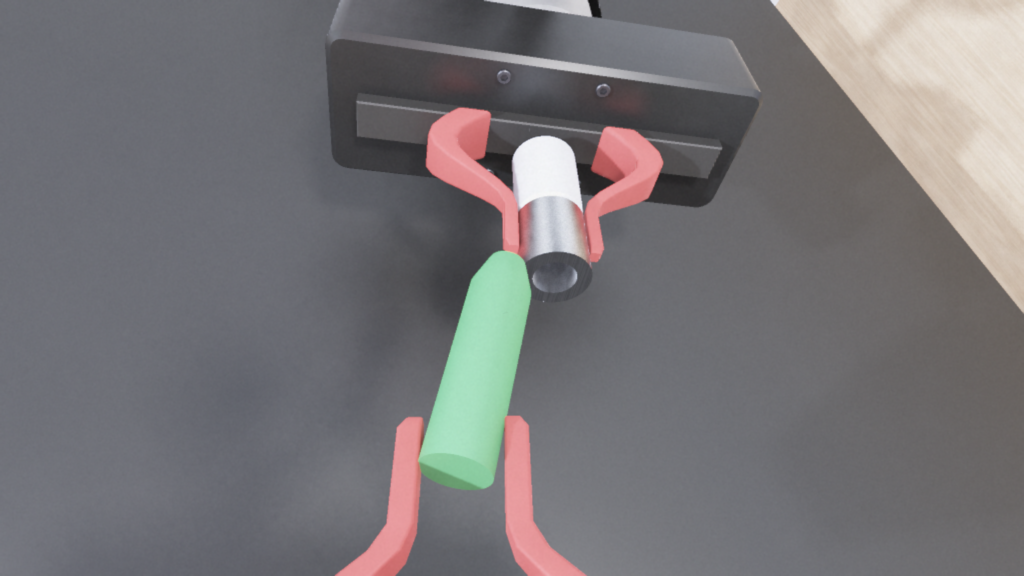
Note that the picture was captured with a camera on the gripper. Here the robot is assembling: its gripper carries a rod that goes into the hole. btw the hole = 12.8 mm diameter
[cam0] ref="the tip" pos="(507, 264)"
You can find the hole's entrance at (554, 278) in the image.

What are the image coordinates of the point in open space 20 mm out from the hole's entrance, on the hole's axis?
(560, 333)

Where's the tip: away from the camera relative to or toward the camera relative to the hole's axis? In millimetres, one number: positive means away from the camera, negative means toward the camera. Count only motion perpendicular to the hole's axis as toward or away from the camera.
-38

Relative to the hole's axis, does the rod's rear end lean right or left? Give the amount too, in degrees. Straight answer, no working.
11 degrees left

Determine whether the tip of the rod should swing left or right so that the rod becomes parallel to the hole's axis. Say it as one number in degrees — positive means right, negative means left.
-11

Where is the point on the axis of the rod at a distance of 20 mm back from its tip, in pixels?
(488, 339)

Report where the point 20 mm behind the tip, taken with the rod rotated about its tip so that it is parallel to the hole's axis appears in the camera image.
(509, 340)

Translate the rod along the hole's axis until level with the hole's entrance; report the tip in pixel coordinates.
(504, 175)

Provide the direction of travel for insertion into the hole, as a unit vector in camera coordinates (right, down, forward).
[-0.03, -0.74, 0.67]

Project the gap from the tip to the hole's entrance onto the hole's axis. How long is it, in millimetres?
30 mm

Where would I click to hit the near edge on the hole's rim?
(554, 262)

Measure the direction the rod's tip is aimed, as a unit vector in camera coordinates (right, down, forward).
[0.17, -0.73, 0.66]
